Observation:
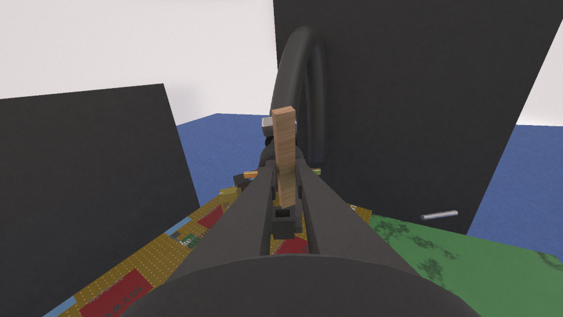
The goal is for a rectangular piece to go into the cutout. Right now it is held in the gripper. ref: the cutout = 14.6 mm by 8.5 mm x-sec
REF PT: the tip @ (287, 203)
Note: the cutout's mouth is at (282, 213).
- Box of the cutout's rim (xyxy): [275, 209, 289, 217]
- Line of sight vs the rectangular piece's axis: 36 deg
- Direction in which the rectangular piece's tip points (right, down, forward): [0.05, 0.77, 0.64]
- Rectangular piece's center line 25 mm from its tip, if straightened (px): (286, 185)
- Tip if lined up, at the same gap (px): (281, 199)
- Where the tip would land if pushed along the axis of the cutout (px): (287, 217)
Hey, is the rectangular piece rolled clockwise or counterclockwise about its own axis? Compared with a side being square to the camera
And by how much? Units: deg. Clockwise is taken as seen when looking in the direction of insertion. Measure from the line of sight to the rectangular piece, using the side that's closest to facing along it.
Counterclockwise, 21 deg
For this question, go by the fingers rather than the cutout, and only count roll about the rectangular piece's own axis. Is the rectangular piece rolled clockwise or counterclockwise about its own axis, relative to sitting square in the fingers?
Counterclockwise
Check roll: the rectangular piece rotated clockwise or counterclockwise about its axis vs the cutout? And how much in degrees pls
Counterclockwise, 21 deg
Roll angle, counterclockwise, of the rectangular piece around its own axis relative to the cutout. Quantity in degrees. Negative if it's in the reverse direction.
+21
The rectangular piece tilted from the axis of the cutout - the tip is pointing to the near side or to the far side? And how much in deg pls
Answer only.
0 deg
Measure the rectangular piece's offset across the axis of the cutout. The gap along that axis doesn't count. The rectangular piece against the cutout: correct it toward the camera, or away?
away
